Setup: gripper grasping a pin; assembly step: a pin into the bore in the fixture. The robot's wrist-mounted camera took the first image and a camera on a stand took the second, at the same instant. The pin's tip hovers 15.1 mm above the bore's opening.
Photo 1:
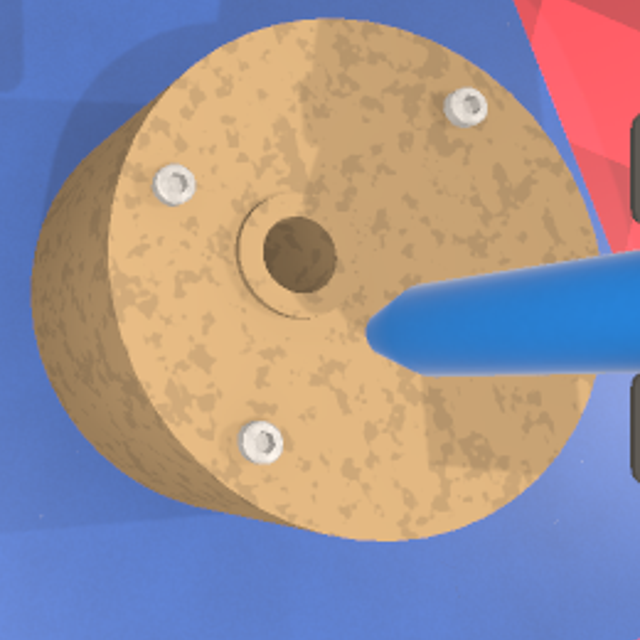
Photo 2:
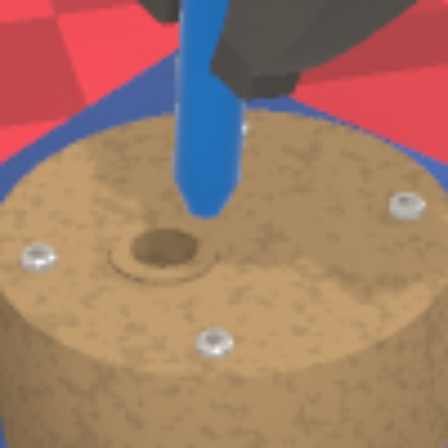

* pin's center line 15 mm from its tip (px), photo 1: x=500, y=323
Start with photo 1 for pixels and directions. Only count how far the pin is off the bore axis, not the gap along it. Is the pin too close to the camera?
Yes.
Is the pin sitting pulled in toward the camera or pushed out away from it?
Pulled in toward the camera, 3.0 mm.
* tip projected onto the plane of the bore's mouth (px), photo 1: x=305, y=344
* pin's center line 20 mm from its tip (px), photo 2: x=210, y=101
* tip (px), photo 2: x=205, y=208
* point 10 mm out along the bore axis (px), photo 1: x=349, y=239
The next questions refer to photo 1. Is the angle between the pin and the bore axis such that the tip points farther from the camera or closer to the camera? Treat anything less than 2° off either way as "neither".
closer
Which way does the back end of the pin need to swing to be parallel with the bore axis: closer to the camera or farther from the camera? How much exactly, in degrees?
3° closer
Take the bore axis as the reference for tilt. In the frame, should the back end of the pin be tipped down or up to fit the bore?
up
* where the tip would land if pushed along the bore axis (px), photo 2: x=206, y=285
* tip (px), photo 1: x=385, y=334
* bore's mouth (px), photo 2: x=164, y=247
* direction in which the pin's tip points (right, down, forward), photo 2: [0.01, 0.79, 0.61]
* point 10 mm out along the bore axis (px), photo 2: x=162, y=197
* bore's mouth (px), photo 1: x=299, y=254
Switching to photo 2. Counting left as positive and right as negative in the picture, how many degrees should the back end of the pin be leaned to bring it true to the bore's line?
4°
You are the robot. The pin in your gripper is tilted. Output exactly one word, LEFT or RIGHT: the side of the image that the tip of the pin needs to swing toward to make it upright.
RIGHT
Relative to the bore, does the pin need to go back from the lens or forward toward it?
Back from the lens, 11.1 mm.
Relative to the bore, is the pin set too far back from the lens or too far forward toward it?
Too far forward toward the lens, 11.1 mm.
